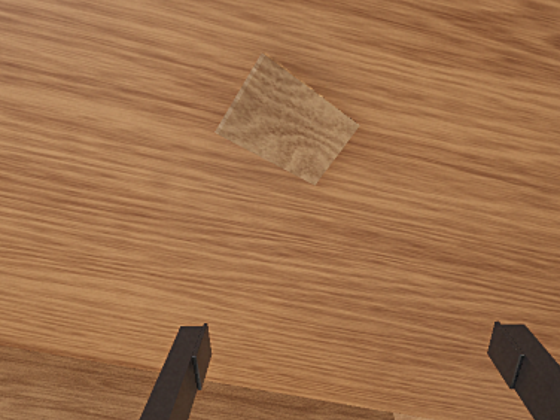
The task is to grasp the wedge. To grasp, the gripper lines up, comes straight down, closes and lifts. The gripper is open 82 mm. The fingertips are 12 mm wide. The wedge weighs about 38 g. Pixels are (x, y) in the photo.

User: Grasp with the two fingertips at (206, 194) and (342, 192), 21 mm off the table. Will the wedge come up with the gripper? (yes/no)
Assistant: no
